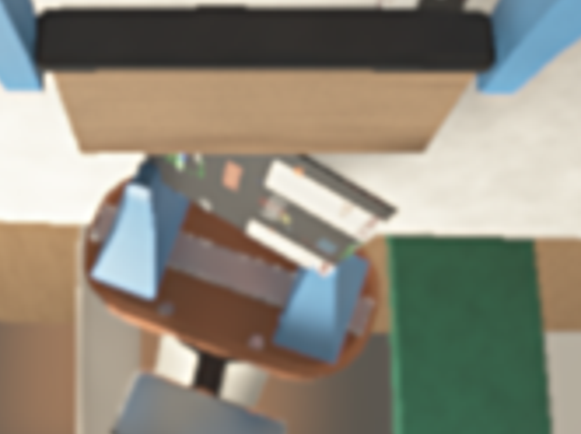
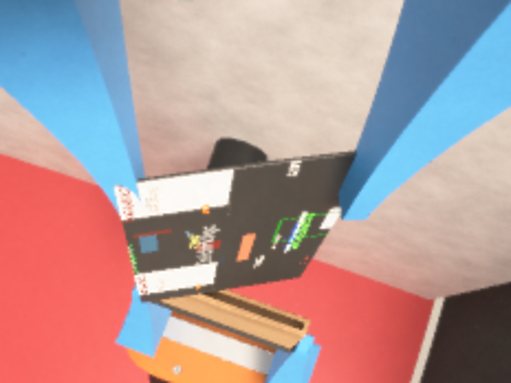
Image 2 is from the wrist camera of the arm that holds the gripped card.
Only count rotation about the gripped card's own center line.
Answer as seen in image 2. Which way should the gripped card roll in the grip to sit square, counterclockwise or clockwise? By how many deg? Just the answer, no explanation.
10° clockwise
